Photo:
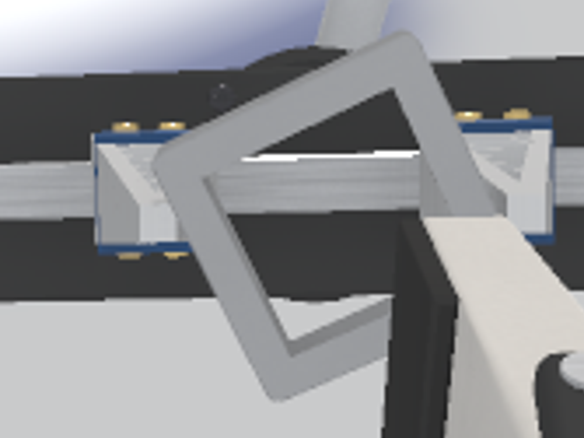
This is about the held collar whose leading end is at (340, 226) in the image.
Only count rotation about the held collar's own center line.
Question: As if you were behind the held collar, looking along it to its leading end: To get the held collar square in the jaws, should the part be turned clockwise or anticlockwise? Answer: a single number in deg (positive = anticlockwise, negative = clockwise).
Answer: 24
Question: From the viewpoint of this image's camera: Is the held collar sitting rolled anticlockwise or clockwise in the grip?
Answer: Anticlockwise
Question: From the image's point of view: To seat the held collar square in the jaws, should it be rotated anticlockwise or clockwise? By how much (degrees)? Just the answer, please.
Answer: Clockwise, 24°
